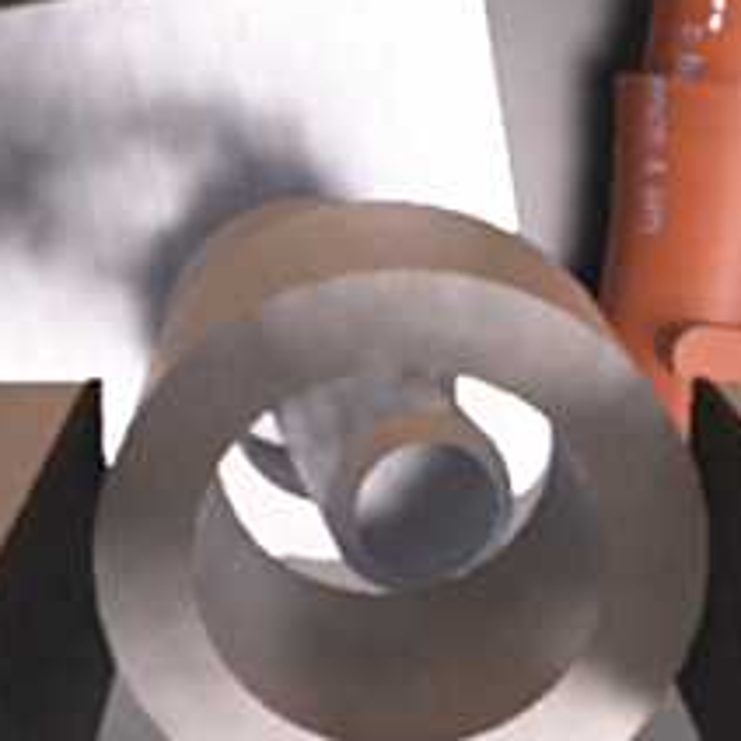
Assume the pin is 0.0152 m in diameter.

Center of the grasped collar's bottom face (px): (384, 440)
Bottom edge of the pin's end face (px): (426, 580)
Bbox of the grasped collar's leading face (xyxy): [139, 198, 632, 661]
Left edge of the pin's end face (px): (356, 515)
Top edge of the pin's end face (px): (428, 441)
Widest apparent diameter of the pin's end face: 145 px
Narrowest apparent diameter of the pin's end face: 134 px
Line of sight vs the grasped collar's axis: 21°
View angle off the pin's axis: 24°
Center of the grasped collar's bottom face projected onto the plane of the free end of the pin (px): (367, 417)
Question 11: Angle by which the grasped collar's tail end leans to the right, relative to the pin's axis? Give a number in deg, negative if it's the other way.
-10
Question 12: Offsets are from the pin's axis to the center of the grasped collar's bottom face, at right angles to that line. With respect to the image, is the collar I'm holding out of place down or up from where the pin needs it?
up
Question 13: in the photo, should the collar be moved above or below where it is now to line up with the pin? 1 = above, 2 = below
2
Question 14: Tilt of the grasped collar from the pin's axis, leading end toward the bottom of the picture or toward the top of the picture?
Up
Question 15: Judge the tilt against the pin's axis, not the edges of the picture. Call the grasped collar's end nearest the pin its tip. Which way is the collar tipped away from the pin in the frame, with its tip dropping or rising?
rising
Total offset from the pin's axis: 0.90 cm
